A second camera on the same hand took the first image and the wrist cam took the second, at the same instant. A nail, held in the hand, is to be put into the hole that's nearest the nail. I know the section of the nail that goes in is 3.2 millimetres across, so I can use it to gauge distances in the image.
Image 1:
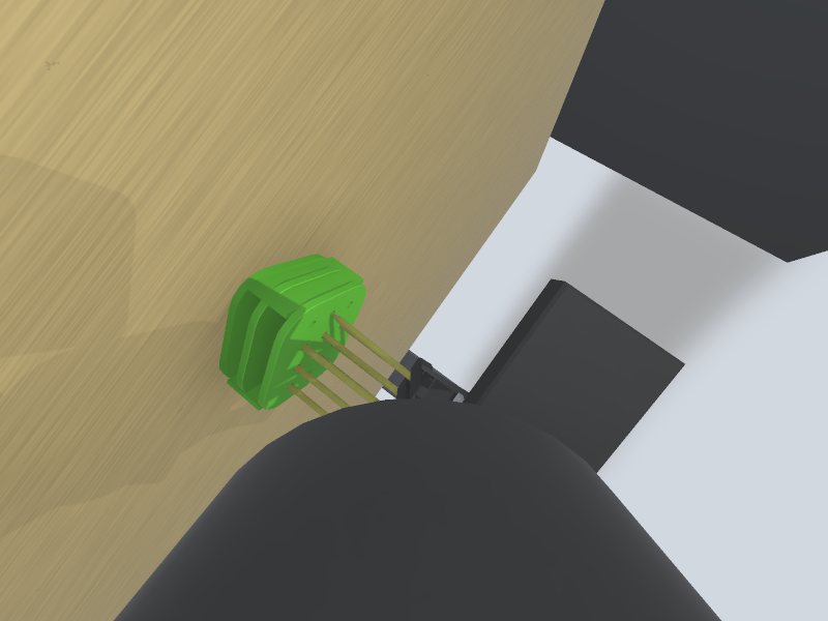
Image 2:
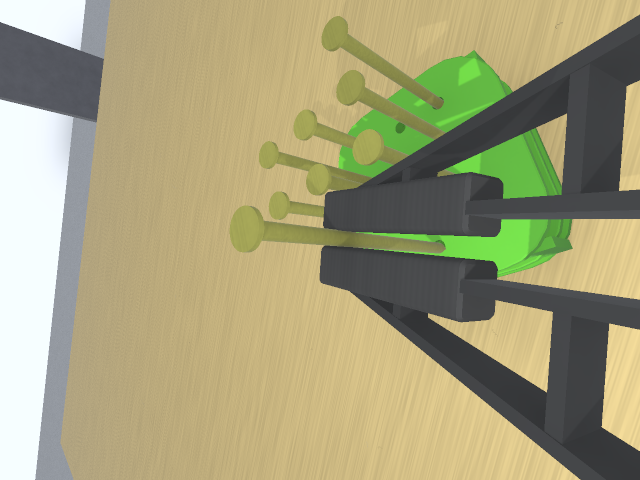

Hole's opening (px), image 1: (332, 313)
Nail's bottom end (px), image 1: (331, 313)
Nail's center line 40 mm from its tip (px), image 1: (395, 364)
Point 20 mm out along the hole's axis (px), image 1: (364, 337)
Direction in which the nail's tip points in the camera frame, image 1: [-0.78, -0.58, 0.24]
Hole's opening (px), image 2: (439, 246)
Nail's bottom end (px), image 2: (445, 248)
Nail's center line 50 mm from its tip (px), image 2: (349, 239)
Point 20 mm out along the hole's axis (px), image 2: (405, 244)
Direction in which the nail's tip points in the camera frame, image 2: [0.65, 0.06, 0.76]
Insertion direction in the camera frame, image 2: [0.69, 0.04, 0.72]
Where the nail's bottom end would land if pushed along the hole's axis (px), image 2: (446, 248)
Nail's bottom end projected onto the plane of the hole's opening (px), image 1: (330, 312)

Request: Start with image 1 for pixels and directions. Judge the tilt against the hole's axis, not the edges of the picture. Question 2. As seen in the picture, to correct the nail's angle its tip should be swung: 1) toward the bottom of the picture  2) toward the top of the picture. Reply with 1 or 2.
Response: 1

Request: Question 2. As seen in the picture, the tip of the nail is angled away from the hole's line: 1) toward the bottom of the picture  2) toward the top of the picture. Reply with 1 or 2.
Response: 2

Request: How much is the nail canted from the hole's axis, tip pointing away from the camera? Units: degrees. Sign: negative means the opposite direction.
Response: 3

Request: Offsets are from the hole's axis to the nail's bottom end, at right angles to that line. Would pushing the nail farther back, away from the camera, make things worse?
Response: No

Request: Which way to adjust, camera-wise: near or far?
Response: Far.
